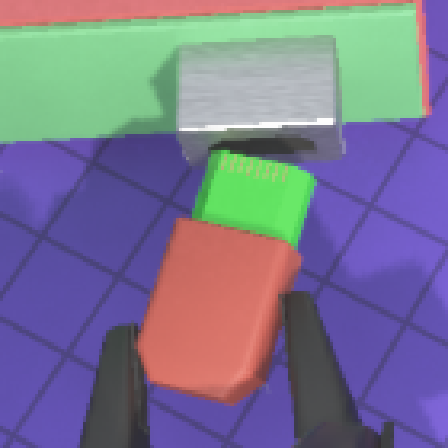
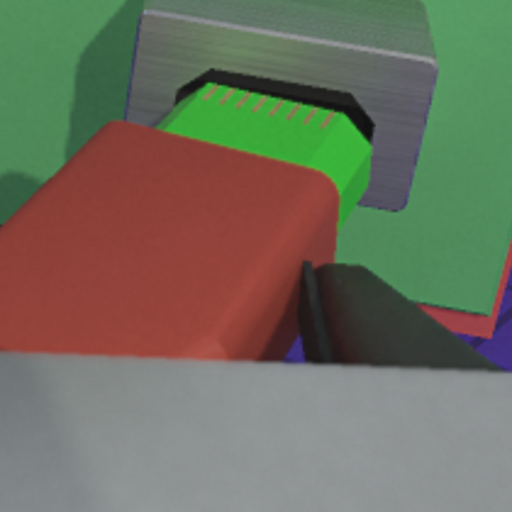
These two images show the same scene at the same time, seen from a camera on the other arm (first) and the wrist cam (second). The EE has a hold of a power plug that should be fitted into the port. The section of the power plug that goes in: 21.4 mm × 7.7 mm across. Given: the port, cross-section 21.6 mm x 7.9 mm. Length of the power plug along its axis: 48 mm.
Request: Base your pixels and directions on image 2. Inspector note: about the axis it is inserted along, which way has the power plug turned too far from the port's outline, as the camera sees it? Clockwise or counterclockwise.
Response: counterclockwise
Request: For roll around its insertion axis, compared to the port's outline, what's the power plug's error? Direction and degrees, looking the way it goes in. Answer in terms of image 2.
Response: Counterclockwise 6°
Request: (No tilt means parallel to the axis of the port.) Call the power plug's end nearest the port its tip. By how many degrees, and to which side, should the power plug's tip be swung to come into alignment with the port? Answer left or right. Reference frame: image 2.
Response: 19 degrees, left
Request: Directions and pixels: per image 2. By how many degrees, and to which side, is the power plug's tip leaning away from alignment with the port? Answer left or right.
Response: 19 degrees, right
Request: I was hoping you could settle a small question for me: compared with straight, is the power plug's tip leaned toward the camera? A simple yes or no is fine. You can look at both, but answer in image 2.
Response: Yes
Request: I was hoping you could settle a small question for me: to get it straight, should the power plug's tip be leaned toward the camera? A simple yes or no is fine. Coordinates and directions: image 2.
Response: No
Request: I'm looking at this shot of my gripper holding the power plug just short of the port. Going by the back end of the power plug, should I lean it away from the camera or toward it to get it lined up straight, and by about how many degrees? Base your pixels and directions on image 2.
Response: Toward the camera, 6°
